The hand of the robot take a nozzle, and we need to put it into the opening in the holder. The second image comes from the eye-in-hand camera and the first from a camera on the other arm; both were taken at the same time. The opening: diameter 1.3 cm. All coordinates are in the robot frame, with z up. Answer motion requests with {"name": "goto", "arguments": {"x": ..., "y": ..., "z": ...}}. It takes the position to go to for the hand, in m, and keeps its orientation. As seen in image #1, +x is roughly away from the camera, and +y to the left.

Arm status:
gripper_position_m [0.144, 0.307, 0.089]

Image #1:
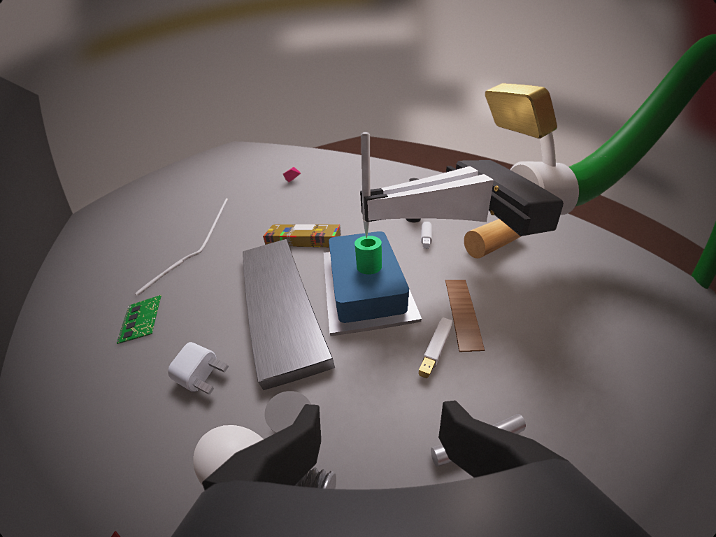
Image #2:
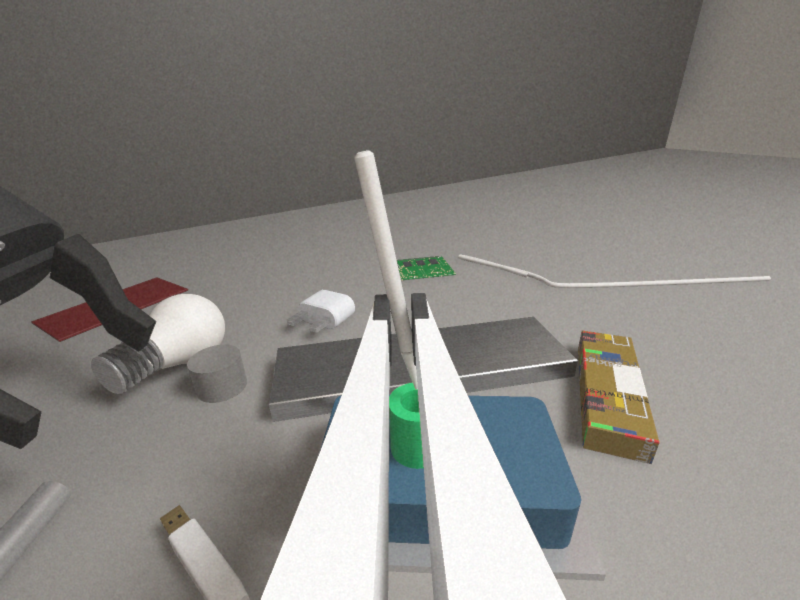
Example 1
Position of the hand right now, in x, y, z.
[0.144, 0.307, 0.089]
